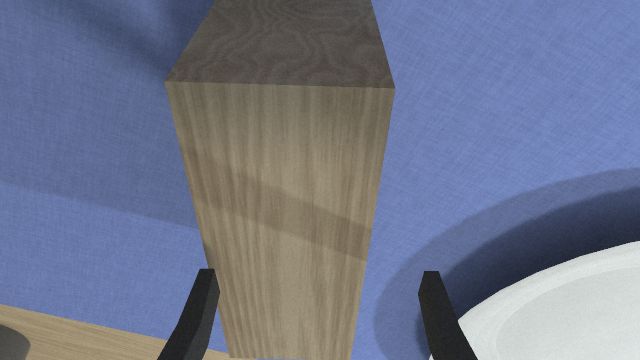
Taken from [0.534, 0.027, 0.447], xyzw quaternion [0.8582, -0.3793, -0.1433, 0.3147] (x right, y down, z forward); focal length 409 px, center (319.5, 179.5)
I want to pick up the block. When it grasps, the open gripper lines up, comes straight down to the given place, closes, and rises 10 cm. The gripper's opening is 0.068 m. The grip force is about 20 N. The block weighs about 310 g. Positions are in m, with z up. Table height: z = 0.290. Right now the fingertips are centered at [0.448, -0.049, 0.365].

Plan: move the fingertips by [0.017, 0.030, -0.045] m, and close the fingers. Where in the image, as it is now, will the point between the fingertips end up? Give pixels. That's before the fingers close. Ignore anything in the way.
[290, 126]

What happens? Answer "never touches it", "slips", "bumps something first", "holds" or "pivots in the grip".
holds
